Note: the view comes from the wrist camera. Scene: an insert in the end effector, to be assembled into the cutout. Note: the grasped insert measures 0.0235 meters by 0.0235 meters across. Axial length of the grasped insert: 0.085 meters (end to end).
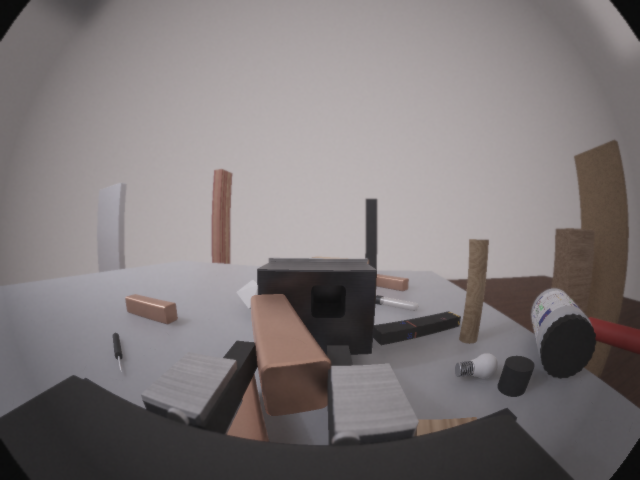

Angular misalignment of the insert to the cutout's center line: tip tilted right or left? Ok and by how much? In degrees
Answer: Left, 18°
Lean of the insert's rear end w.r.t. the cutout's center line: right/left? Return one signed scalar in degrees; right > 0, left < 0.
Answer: 18
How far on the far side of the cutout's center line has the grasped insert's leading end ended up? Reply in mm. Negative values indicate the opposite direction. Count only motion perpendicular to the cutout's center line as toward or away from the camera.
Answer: 15
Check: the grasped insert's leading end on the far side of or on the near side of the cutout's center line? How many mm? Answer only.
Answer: Far side, 15 mm
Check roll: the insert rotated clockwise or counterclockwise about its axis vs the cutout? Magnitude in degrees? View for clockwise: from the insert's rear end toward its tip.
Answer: 0°
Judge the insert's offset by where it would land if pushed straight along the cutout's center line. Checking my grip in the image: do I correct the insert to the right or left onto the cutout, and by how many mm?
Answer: Right, 37 mm
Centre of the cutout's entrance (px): (328, 302)
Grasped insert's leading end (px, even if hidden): (268, 311)
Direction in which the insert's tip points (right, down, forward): [-0.31, -0.04, 0.95]
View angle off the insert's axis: 20°
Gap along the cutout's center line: 13 mm
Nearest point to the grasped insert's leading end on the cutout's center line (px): (328, 307)
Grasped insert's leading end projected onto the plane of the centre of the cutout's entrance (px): (272, 305)
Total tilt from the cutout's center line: 19°
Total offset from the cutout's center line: 40 mm
